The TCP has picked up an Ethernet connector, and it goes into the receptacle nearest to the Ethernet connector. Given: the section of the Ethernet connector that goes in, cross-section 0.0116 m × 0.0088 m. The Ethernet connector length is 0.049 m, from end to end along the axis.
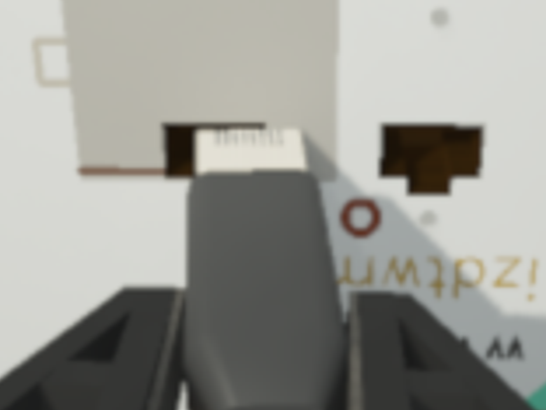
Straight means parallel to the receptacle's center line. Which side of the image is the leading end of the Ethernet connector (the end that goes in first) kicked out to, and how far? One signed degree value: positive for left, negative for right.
6°
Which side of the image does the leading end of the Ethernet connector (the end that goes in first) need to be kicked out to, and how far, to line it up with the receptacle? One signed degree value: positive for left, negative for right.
-6°
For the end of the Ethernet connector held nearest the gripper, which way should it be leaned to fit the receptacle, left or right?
left
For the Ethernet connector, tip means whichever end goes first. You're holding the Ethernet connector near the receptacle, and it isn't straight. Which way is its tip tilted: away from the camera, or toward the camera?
toward
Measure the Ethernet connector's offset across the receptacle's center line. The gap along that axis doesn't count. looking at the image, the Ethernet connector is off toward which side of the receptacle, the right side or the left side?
the right side
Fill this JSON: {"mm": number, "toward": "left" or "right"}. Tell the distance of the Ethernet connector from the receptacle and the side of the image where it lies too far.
{"mm": 3.9, "toward": "right"}
